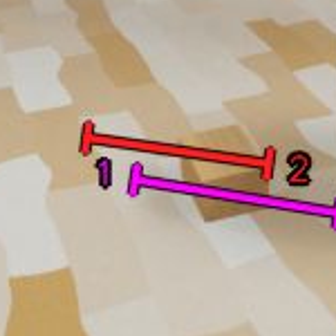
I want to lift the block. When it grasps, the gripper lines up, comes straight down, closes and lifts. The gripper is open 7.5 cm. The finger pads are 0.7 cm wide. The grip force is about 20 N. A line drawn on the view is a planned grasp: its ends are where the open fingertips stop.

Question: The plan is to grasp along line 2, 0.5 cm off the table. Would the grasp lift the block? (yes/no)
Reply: no
